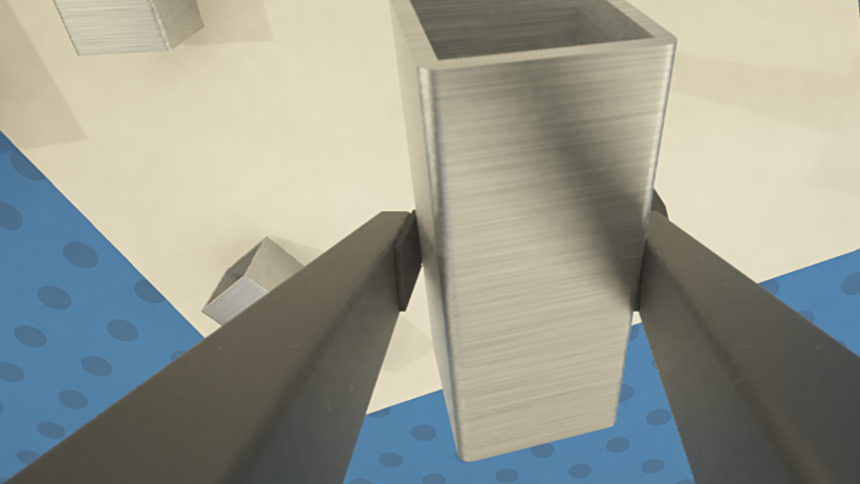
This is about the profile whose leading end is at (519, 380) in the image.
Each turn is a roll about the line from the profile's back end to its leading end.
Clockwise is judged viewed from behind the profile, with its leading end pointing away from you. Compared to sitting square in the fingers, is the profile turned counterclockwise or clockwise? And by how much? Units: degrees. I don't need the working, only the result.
15.8° counterclockwise
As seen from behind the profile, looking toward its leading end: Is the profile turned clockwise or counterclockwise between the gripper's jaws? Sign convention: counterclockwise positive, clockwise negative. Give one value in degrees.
15.8
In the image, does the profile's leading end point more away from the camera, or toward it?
away
